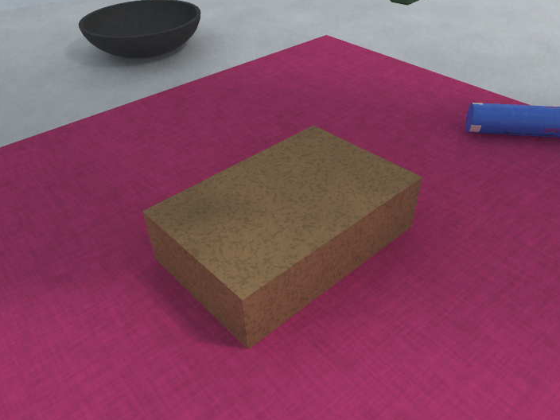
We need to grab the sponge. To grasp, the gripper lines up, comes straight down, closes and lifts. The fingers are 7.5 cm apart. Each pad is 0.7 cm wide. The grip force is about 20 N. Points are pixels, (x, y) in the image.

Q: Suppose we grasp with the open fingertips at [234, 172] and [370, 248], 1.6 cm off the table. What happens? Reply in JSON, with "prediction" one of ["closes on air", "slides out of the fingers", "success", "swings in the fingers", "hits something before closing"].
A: {"prediction": "success"}
